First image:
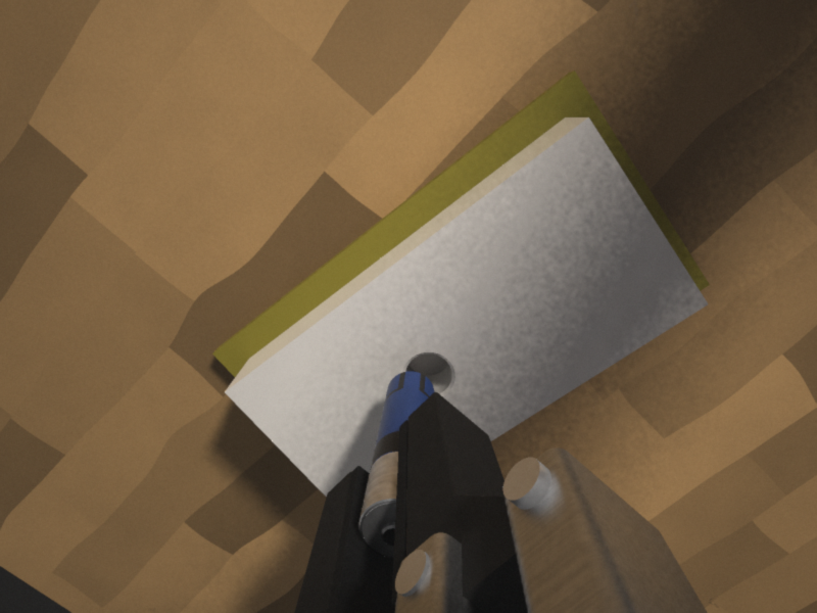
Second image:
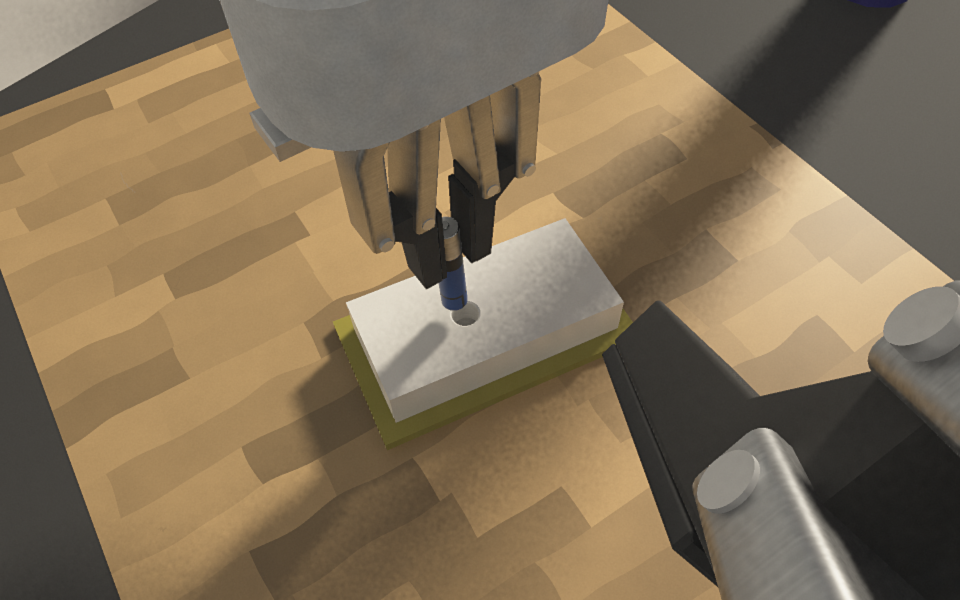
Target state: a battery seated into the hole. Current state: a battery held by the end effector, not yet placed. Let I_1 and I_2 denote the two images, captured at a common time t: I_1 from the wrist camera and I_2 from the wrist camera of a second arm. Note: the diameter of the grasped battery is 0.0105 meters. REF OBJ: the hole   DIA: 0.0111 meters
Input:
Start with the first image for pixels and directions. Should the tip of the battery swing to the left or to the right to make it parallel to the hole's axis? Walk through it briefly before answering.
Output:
Tip at (410, 392)
30 mm back along its center line: (401, 473)
If it were straight, that would be at (406, 475)
The difference has a component of 5.4 px to the left
At about 5.88 px/mm, that's 5.4 / 5.88 = 0.9 mm
Its rear end leans asin(0.9 / 30) = 2° that way, so its tip points to the right
Answer: Left
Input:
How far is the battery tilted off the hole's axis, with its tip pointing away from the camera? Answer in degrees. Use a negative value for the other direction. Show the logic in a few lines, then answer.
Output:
Tip at (410, 392)
30 mm back along its center line: (401, 473)
If it were straight, that would be at (406, 475)
The difference has a component of 2.4 px nearer to the camera
At about 4.98 px/mm, that's 2.4 / 4.98 = 0.5 mm
Its rear end leans asin(0.5 / 30) = 1° that way, so its tip points further from the camera
Answer: 1
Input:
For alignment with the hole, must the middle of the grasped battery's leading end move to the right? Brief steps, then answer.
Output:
Tip at (410, 392), hole at (428, 376)
Gap along the axis ≈ 8.0 mm
Pushed straight in, it lands at (411, 375)
Its miss has a component of 17.0 px to the left
Scale that way ≈ 4.23 px/mm
Offset = 17.0 / 4.23 = 4.0 mm
Answer: Yes
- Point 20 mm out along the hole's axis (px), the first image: (429, 420)
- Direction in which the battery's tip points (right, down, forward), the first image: [0.06, -0.31, 0.95]
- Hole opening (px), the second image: (465, 313)
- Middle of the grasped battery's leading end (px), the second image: (454, 300)
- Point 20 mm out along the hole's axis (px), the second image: (462, 284)
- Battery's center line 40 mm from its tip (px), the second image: (445, 234)
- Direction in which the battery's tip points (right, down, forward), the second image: [0.05, 0.57, 0.82]
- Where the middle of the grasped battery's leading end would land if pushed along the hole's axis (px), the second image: (455, 311)
